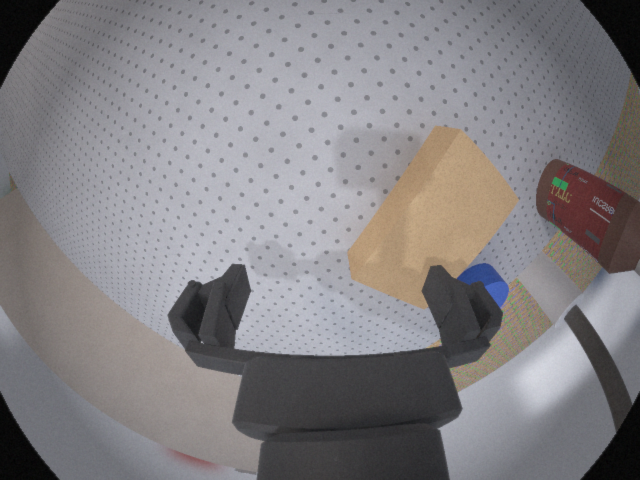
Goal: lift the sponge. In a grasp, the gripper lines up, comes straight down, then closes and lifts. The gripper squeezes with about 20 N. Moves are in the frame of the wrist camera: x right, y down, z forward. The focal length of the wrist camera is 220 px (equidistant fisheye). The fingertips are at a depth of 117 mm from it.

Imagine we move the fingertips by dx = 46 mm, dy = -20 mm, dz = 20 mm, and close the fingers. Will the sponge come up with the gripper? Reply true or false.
false

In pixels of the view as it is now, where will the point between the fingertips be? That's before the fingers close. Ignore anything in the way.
(406, 242)
